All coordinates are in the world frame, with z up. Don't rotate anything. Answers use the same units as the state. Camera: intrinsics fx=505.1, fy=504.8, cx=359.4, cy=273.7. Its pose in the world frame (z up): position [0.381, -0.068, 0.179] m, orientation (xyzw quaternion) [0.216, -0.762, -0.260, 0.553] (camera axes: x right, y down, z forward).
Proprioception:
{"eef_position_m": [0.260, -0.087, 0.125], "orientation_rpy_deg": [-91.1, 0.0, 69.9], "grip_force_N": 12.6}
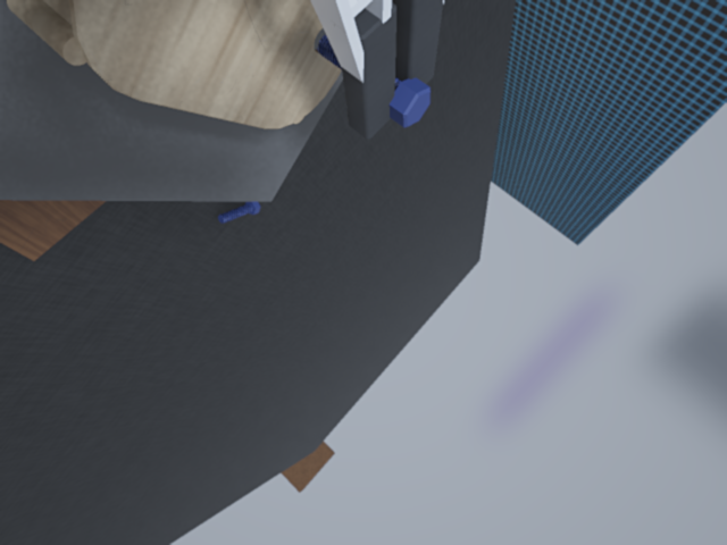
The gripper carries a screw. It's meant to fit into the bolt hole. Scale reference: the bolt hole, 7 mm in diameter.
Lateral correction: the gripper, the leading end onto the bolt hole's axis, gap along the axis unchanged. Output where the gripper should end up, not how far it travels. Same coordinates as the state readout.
[0.261, -0.087, 0.125]
